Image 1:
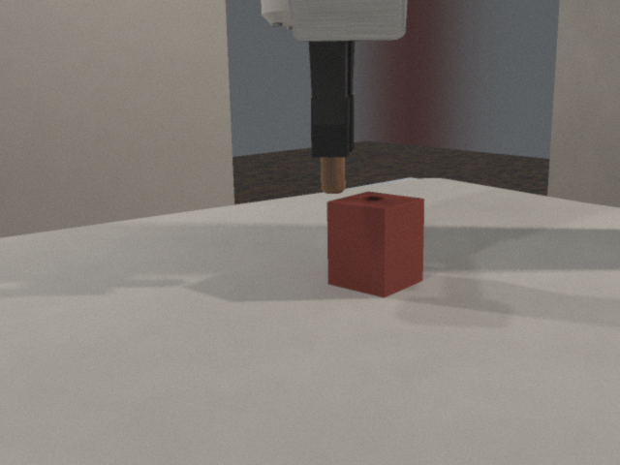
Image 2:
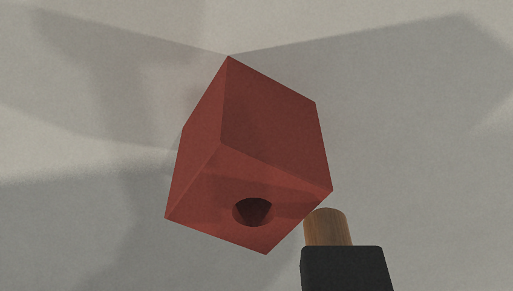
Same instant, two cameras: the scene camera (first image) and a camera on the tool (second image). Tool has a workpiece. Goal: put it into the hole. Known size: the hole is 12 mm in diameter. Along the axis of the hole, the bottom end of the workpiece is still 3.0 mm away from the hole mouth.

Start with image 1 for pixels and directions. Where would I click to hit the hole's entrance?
(372, 198)
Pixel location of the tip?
(333, 192)
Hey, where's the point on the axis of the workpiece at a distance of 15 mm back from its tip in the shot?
(332, 161)
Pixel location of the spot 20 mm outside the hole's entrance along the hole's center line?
(372, 156)
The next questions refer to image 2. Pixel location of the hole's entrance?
(253, 212)
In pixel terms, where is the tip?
(323, 218)
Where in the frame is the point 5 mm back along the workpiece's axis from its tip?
(326, 233)
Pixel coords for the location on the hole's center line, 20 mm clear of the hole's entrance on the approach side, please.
(254, 278)
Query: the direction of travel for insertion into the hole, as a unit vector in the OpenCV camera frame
[-0.01, -0.65, 0.76]
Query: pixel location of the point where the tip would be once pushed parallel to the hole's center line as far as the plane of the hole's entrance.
(322, 209)
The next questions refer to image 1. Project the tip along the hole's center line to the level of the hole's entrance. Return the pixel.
(333, 198)
